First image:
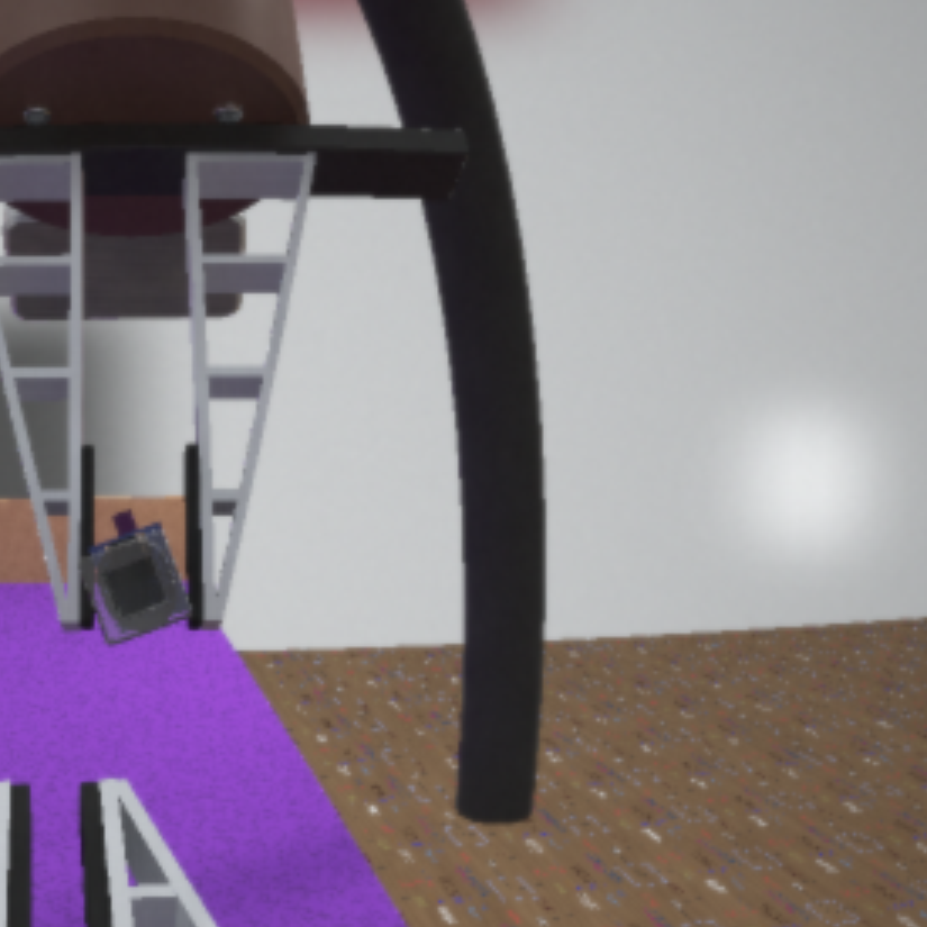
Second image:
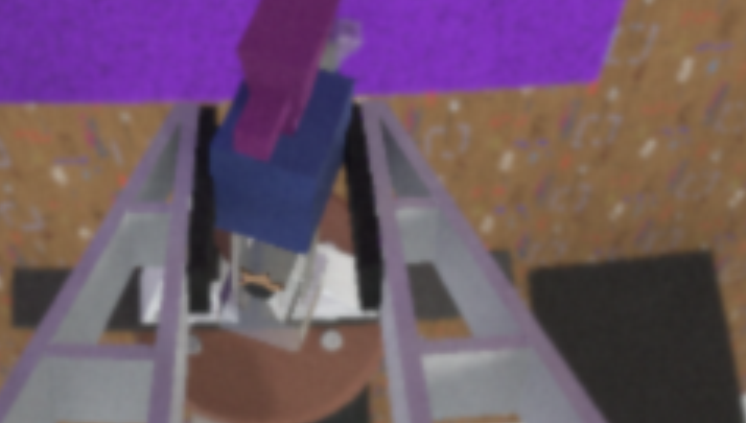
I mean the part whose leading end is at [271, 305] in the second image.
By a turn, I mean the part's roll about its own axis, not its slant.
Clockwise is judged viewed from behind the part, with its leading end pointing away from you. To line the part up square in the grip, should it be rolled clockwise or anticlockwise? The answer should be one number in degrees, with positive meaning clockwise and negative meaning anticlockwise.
-20

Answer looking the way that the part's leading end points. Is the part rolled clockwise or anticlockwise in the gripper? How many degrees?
Clockwise, 20°

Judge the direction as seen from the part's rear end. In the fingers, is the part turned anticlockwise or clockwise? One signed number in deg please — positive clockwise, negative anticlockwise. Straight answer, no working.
20

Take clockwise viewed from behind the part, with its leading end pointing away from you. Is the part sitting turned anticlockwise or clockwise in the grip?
Clockwise

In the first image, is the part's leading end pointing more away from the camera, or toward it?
Toward
